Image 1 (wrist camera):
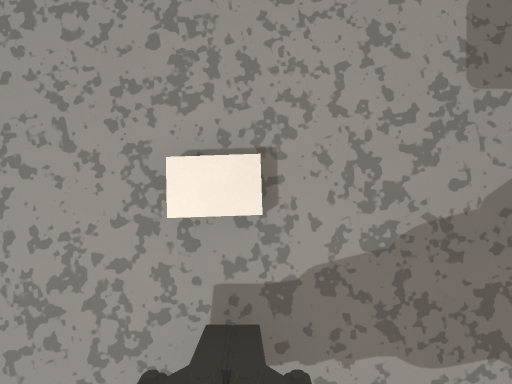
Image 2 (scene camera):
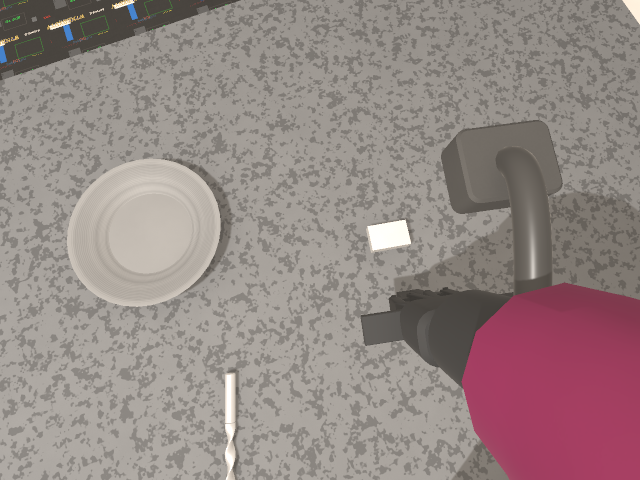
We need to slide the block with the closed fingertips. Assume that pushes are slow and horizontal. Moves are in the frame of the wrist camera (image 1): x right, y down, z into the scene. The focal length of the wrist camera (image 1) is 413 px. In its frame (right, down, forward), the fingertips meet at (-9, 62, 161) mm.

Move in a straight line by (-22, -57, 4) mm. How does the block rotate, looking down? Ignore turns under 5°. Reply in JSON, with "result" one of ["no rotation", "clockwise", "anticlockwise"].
{"result": "clockwise"}
